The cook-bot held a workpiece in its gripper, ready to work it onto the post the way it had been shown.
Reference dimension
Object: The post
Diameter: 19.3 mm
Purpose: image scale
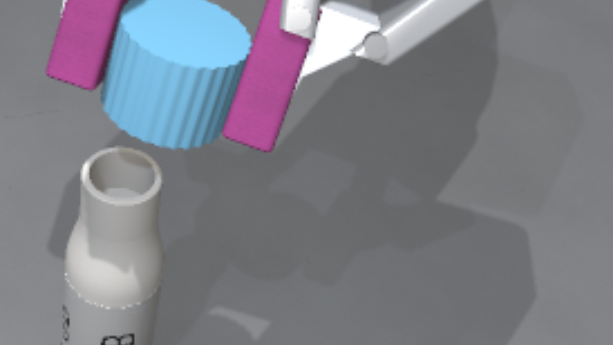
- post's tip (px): (122, 174)
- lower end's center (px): (163, 107)
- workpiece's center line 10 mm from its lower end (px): (175, 67)
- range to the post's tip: 25.4 cm
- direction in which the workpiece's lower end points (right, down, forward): [-0.18, 0.74, 0.65]
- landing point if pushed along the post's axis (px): (149, 223)
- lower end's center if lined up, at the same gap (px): (132, 58)
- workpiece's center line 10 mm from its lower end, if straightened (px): (167, 69)
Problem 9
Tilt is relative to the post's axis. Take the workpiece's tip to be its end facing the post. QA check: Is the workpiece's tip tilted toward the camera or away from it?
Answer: The tip is tilted 6° toward the camera.
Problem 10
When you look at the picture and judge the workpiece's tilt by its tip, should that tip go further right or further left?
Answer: The tip should go further right.
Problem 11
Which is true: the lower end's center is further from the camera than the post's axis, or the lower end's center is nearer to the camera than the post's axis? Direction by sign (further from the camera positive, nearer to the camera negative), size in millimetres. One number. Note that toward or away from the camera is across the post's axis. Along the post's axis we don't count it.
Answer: -14.6
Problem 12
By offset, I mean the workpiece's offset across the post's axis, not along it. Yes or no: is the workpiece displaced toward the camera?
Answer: Yes
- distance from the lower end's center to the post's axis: 16.5 mm
